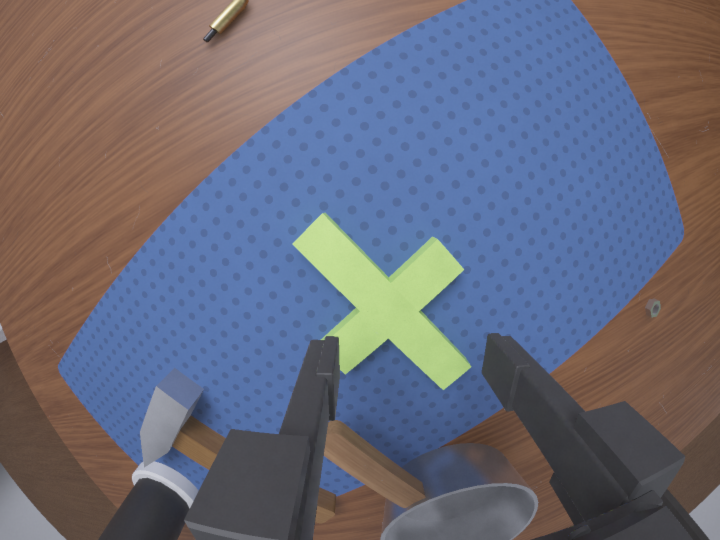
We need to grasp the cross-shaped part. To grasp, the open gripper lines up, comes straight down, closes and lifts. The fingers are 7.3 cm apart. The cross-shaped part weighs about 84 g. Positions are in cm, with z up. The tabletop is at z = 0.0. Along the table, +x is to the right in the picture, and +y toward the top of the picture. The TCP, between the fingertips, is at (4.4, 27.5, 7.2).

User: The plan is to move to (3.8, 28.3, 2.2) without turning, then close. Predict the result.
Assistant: The fingers miss it, and close on air.

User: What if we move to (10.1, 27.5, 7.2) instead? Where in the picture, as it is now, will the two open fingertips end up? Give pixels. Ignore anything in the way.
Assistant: (456, 355) and (573, 345)

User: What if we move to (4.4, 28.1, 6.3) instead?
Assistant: (340, 338) and (479, 335)

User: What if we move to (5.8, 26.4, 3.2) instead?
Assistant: (367, 342) and (480, 339)

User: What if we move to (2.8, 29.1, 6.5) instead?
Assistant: (308, 320) and (455, 320)
